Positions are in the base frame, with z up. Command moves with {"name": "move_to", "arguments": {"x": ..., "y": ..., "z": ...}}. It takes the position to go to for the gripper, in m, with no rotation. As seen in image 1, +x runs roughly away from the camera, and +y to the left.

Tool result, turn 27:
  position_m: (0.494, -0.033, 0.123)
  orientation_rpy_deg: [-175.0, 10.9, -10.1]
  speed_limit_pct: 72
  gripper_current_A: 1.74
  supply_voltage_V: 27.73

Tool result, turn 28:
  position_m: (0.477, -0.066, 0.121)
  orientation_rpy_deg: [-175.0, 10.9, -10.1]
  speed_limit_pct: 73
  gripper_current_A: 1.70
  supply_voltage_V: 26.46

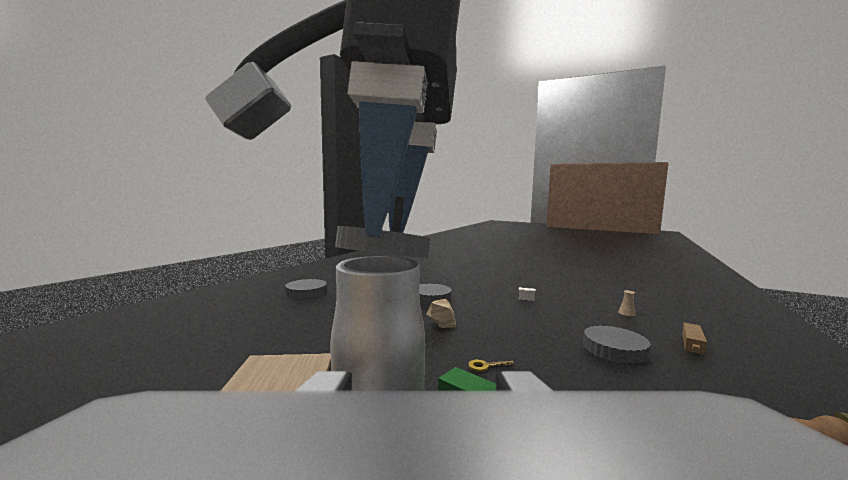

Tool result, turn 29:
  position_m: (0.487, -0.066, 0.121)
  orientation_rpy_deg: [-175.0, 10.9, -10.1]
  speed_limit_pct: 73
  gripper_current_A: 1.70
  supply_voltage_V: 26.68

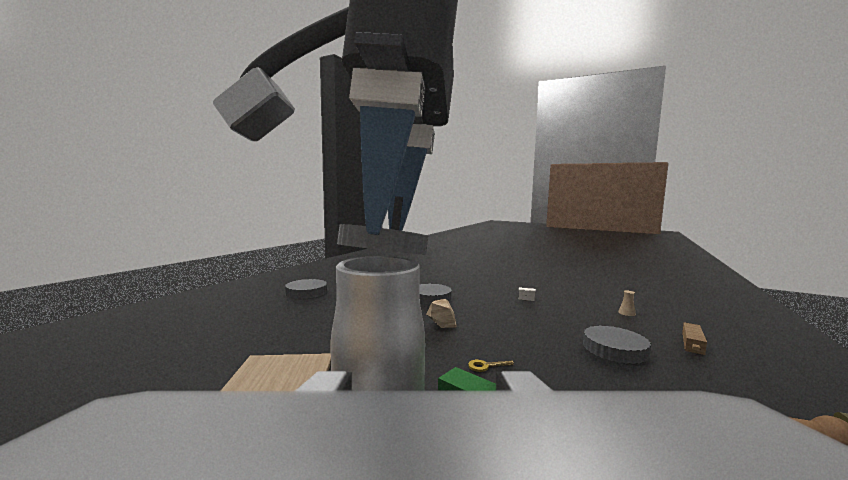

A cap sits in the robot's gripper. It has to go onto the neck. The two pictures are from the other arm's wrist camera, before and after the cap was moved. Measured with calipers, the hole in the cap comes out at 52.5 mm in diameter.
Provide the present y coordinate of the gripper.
-0.066 m
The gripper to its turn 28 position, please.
{"name": "move_to", "arguments": {"x": 0.477, "y": -0.066, "z": 0.121}}
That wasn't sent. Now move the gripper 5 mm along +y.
{"name": "move_to", "arguments": {"x": 0.487, "y": -0.061, "z": 0.121}}
